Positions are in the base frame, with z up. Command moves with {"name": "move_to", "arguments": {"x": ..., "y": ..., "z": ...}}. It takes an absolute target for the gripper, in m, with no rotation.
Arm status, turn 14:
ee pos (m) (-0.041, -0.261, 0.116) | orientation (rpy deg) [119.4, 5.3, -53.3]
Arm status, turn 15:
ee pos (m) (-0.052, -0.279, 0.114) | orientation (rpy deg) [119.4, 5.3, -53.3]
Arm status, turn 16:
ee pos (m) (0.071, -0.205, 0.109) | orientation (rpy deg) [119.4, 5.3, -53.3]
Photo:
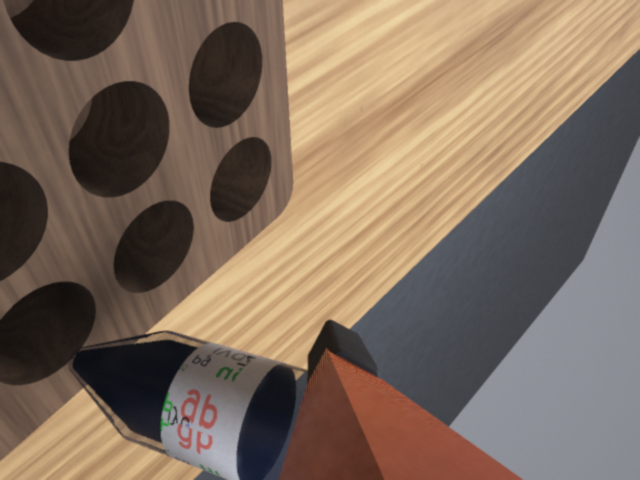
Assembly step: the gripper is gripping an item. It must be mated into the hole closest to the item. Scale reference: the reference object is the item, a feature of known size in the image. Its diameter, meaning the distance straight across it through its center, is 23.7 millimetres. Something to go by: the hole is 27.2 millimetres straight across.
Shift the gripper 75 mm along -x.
{"name": "move_to", "arguments": {"x": -0.004, "y": -0.205, "z": 0.109}}

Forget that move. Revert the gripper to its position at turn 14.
{"name": "move_to", "arguments": {"x": -0.041, "y": -0.261, "z": 0.116}}
